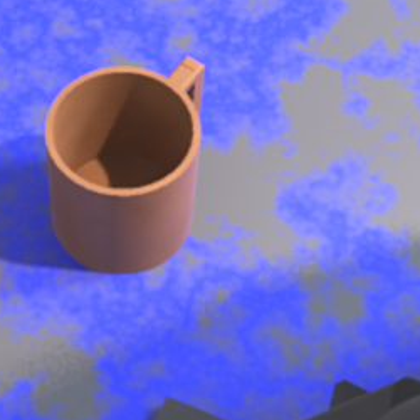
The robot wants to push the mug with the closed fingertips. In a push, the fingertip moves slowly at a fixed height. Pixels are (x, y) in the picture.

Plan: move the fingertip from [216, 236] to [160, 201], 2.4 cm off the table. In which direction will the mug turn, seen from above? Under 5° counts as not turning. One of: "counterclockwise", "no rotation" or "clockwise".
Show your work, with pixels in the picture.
In the picture, it goes mostly left.
The center of mass is at [128, 171]. Projected to the push's height, it's at [128, 181].
The push's line passes through the center of mass.
Pushing left, through the center of mass, slides it with almost no turn.
Answer: no rotation
